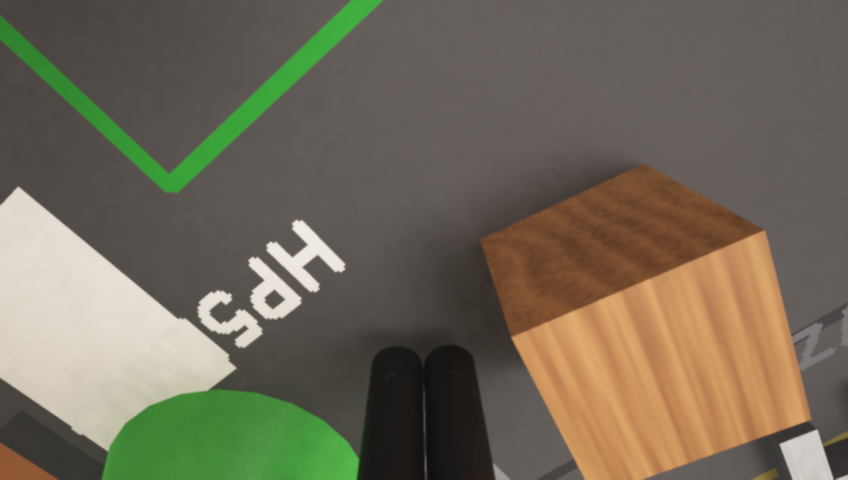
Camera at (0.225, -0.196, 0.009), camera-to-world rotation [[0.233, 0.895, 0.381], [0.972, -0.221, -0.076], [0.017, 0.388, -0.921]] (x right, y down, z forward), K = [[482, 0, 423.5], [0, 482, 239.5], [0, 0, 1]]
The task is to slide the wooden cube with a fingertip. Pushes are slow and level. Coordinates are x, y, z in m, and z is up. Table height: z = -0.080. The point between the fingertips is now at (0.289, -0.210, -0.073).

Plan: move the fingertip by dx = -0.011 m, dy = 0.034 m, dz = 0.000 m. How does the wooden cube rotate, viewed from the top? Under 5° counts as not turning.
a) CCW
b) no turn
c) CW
b
